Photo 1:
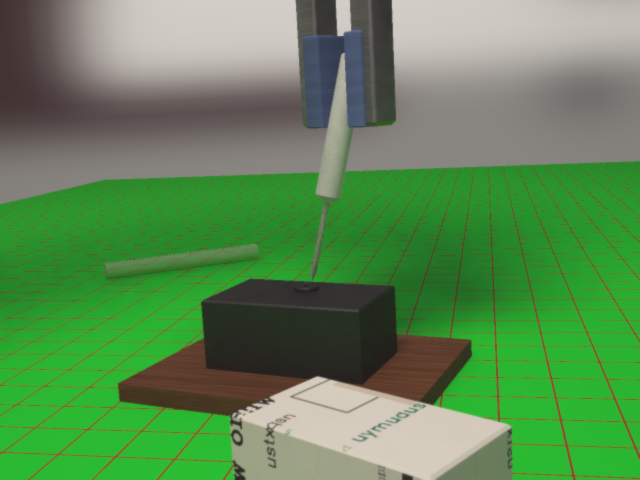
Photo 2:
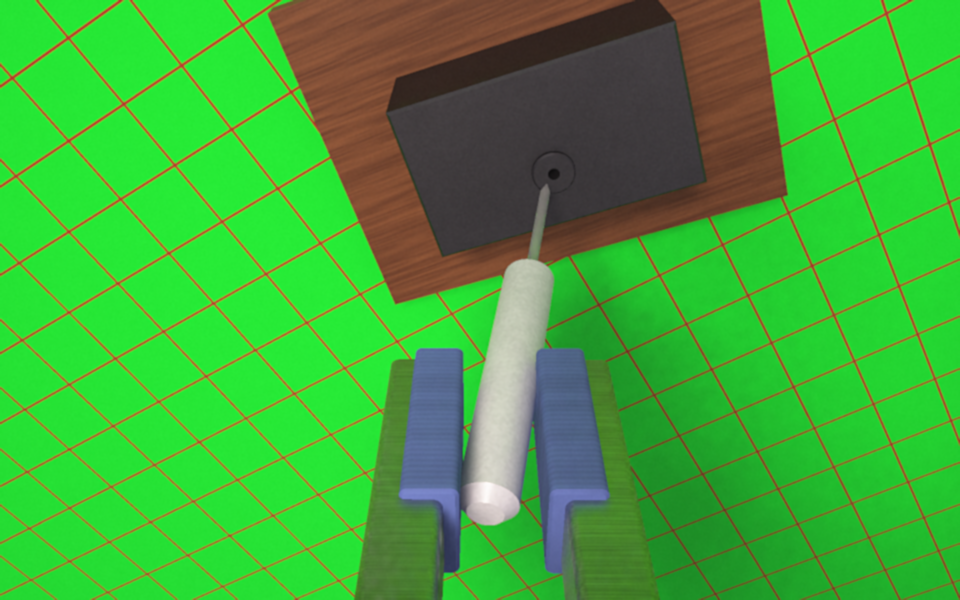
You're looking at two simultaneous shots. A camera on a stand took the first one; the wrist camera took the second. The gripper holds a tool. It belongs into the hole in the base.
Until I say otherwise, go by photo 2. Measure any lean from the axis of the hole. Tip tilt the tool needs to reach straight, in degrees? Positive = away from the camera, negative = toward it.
+8°
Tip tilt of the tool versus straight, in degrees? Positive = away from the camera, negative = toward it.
-8°
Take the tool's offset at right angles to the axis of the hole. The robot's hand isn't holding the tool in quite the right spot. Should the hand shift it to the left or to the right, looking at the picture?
It should shift it to the right.
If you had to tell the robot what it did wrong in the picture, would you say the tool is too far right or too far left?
I'd say it's too far left.
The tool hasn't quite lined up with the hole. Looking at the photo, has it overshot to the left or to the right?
It has overshot to the left.
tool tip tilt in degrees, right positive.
11
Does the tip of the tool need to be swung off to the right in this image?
No.
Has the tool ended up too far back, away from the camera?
Yes
